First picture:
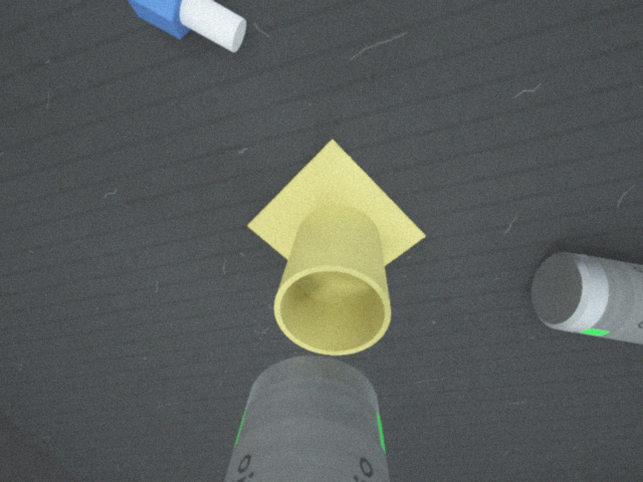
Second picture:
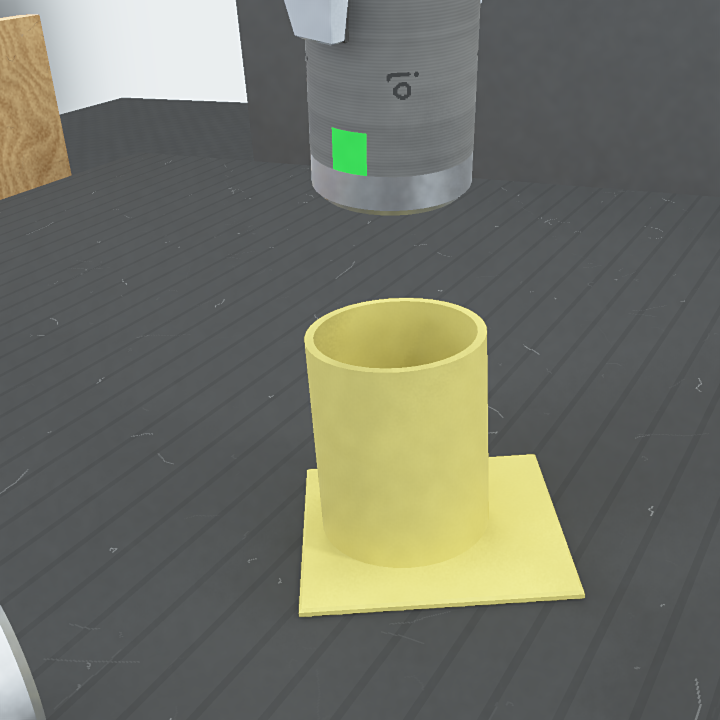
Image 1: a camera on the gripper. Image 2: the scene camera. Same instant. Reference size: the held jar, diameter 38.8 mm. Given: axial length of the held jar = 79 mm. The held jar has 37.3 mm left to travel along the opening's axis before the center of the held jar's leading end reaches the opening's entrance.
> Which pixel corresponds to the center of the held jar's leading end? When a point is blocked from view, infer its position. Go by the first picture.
(313, 400)
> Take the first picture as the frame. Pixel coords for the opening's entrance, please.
(331, 314)
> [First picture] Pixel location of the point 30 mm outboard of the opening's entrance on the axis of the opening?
(326, 377)
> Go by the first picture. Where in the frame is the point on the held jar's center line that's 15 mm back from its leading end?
(310, 447)
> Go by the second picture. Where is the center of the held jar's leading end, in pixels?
(391, 186)
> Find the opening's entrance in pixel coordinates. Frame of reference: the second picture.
(395, 332)
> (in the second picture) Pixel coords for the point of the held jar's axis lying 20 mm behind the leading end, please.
(391, 105)
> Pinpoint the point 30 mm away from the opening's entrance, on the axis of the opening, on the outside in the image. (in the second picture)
(388, 219)
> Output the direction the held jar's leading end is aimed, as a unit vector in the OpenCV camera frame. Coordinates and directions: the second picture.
[0.02, 0.84, 0.54]
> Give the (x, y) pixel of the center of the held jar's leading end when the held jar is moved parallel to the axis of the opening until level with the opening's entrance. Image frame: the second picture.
(399, 326)
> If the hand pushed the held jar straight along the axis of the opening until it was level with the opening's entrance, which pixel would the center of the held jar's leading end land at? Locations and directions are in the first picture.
(323, 316)
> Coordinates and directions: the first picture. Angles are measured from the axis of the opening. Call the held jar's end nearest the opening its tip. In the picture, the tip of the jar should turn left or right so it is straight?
right
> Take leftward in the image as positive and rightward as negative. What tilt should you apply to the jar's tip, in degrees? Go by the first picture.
-3°
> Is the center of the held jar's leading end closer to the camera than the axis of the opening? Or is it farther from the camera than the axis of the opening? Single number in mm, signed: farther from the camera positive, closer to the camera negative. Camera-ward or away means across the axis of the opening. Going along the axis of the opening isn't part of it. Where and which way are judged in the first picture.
2
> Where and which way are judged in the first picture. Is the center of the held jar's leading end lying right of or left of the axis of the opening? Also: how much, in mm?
3 mm left
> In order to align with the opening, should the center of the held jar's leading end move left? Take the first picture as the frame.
no
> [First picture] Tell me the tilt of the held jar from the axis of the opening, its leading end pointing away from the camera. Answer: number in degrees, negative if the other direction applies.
7
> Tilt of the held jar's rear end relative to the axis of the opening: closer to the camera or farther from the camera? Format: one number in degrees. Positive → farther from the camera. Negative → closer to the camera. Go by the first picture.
-7
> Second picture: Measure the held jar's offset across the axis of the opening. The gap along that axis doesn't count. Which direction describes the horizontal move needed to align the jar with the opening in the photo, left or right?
Left
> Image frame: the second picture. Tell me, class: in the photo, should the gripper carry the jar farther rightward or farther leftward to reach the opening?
It should carry it farther leftward.
